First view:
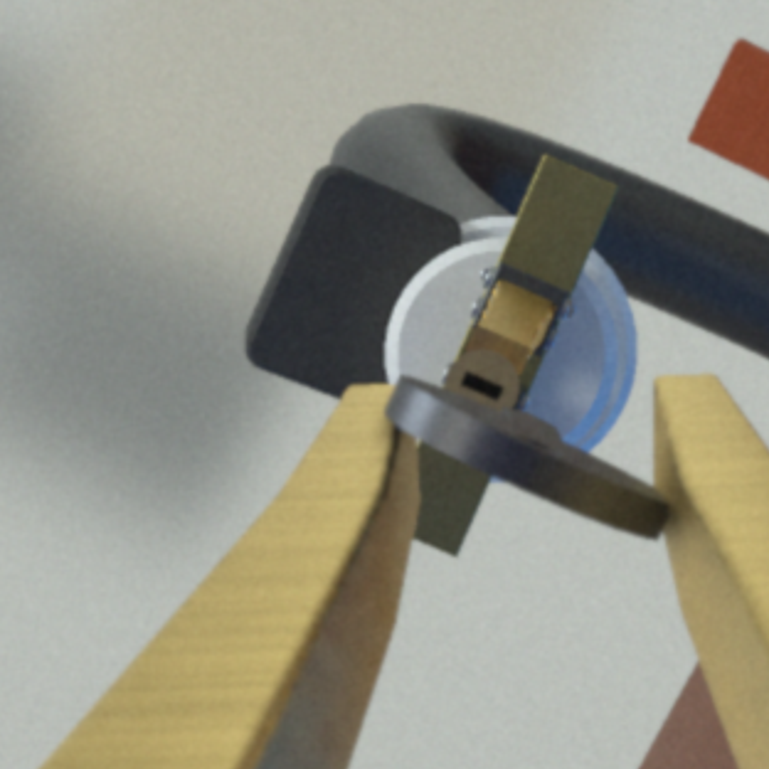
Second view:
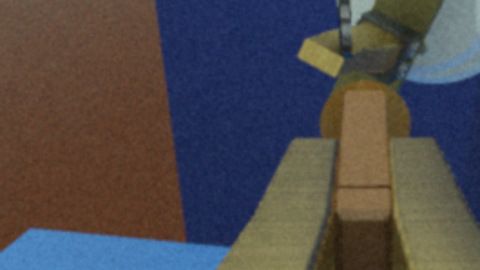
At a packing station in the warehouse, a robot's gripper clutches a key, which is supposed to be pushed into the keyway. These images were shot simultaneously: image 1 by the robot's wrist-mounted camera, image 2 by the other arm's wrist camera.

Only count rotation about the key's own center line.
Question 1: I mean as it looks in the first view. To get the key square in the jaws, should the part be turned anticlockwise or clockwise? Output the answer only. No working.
Anticlockwise

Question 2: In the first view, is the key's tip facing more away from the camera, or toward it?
Away

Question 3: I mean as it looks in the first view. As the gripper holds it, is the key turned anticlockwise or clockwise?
Clockwise

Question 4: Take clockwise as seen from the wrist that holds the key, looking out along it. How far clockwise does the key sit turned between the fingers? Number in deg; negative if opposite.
27
